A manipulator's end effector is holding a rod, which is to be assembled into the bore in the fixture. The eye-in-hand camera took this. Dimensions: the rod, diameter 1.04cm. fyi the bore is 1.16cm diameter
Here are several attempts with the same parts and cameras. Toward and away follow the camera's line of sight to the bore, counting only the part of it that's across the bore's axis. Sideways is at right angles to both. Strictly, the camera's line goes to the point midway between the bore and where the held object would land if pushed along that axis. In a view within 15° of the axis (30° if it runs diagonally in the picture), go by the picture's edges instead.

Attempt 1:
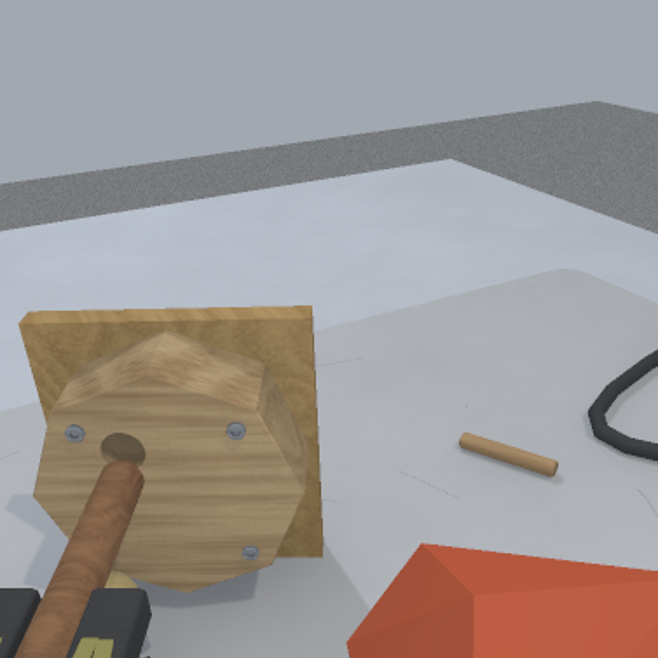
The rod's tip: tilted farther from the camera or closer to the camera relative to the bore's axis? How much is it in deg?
1 degree closer
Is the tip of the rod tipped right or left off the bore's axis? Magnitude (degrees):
0 degrees
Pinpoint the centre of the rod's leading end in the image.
(129, 463)
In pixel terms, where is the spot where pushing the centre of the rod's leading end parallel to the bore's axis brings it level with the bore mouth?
(136, 446)

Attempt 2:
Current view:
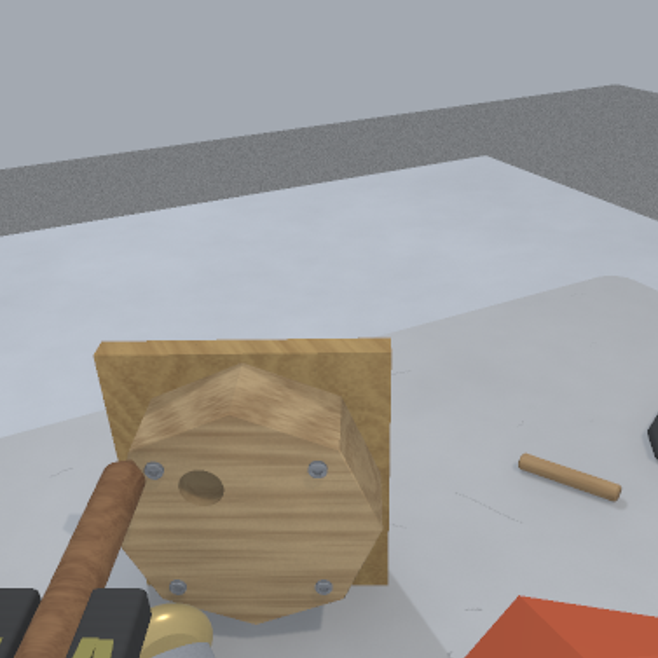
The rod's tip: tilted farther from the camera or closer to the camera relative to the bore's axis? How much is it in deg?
0 degrees
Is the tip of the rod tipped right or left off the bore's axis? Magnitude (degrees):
0 degrees
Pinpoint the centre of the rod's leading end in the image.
(130, 463)
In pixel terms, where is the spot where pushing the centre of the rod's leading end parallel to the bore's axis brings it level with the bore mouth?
(130, 463)

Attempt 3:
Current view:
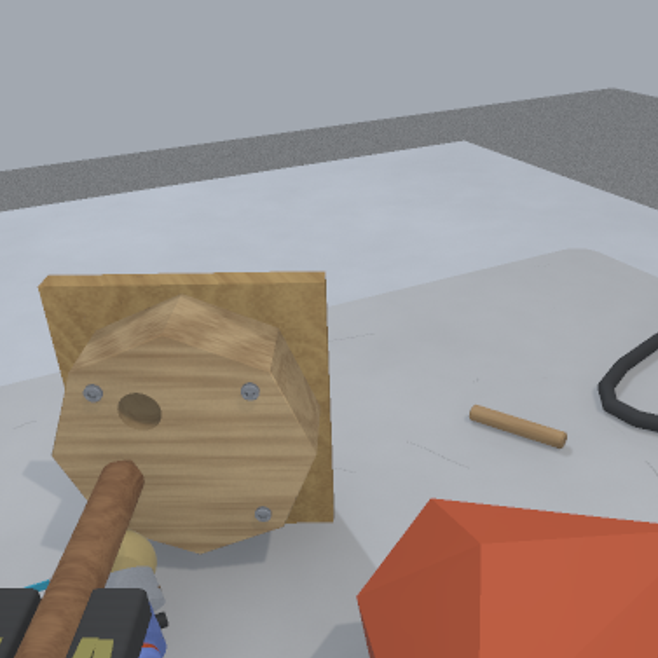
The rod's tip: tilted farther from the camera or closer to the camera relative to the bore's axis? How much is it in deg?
0 degrees
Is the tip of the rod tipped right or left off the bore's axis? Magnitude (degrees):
0 degrees
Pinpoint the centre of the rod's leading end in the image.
(129, 463)
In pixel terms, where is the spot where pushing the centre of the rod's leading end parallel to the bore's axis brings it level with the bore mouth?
(145, 426)

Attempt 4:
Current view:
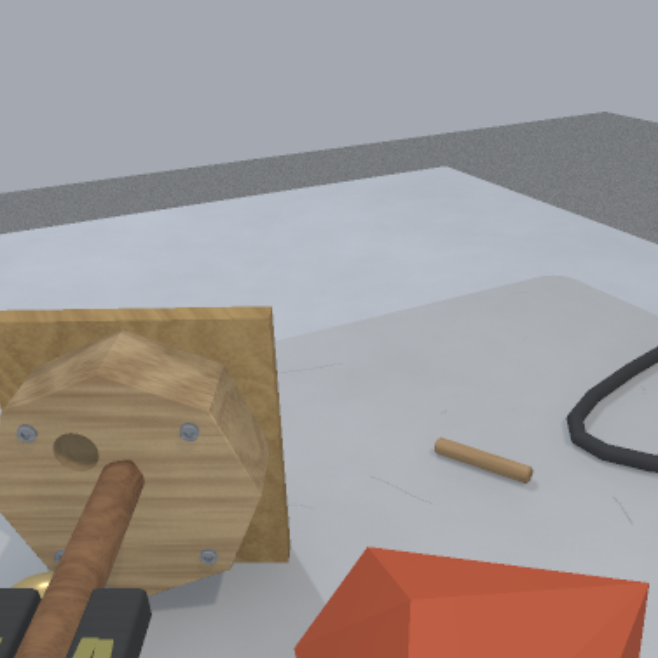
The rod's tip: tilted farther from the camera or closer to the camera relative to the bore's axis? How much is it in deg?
1 degree closer
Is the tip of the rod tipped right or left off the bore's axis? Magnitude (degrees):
1 degree left
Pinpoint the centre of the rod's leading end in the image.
(129, 463)
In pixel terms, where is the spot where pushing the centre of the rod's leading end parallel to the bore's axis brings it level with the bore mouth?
(134, 452)

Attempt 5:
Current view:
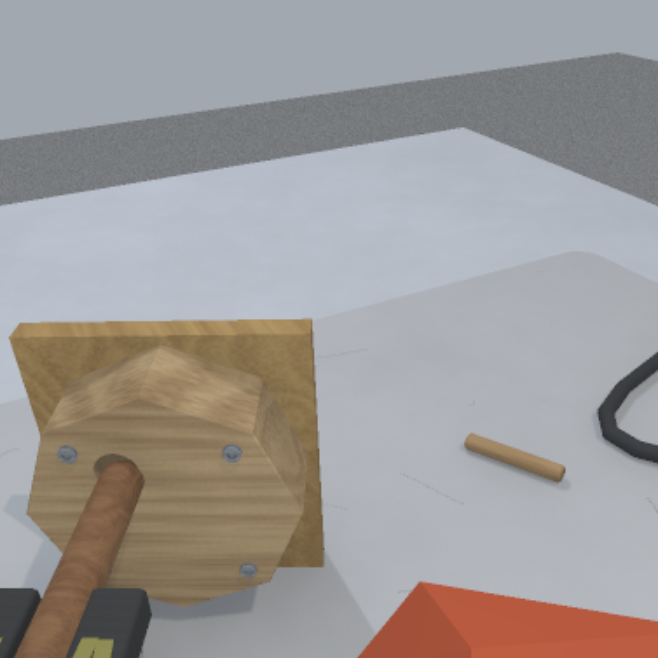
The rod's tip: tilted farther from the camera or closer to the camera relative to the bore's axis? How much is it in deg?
2 degrees farther
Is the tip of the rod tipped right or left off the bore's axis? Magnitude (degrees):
1 degree right
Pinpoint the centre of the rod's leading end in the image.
(129, 463)
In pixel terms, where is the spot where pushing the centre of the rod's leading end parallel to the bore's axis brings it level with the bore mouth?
(129, 462)

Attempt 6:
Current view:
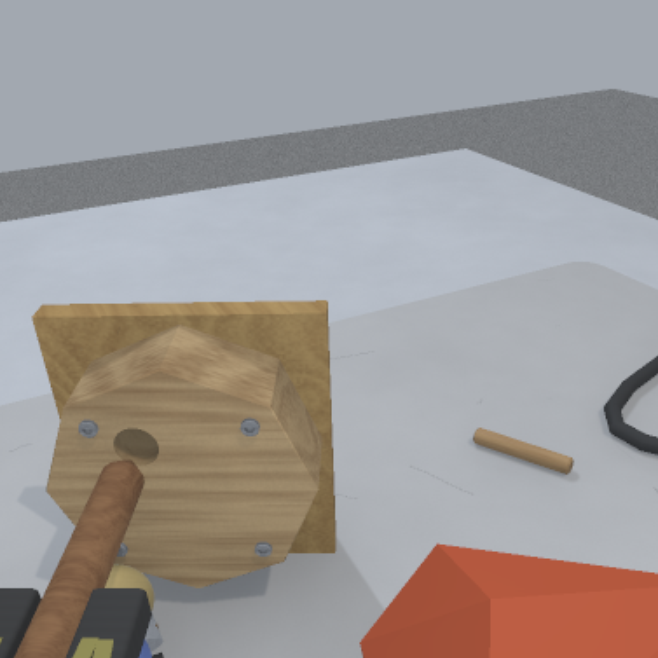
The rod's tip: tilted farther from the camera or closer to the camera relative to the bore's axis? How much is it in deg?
0 degrees
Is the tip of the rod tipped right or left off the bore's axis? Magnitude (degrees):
0 degrees
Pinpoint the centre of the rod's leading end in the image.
(129, 463)
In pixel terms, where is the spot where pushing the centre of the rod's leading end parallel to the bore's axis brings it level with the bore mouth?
(136, 447)

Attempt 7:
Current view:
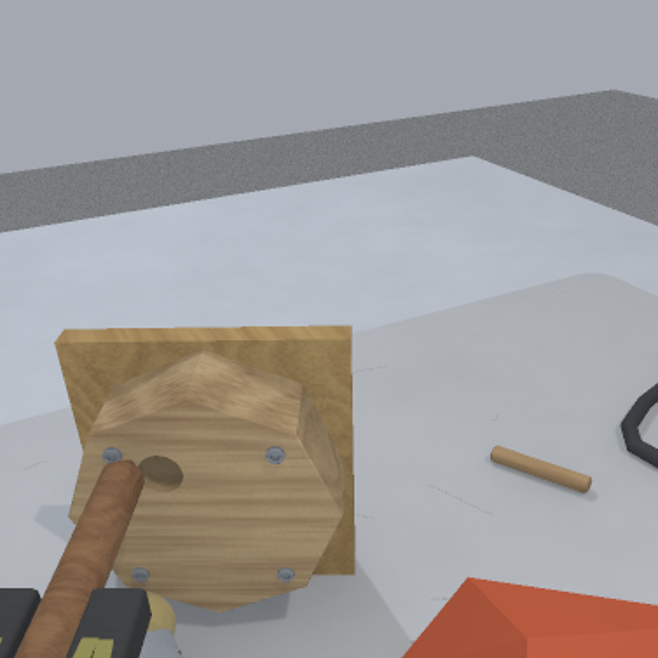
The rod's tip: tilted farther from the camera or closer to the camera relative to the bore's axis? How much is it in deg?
0 degrees
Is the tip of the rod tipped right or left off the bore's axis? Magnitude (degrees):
0 degrees
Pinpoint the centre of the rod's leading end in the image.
(129, 463)
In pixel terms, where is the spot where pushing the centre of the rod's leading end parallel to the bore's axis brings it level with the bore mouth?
(131, 457)

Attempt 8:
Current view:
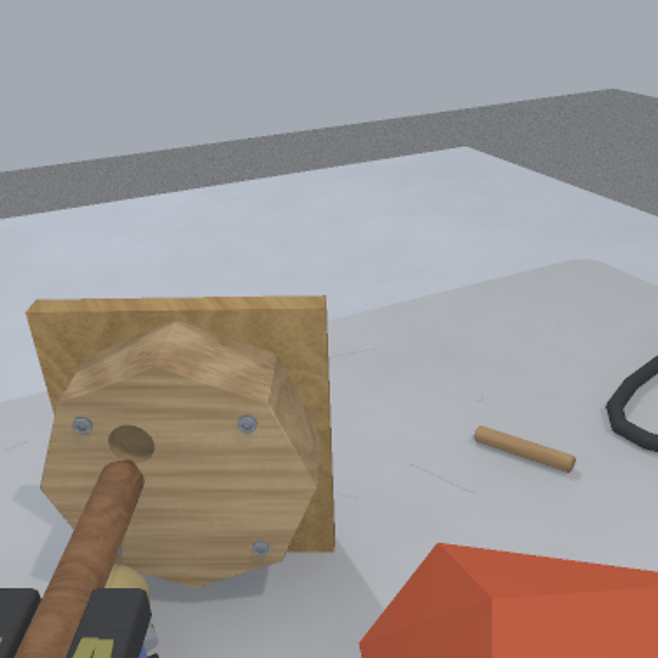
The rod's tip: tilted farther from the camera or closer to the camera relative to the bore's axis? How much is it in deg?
0 degrees
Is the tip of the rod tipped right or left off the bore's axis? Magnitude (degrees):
0 degrees
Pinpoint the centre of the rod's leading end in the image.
(129, 463)
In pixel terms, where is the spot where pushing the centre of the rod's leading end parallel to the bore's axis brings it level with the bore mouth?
(133, 452)
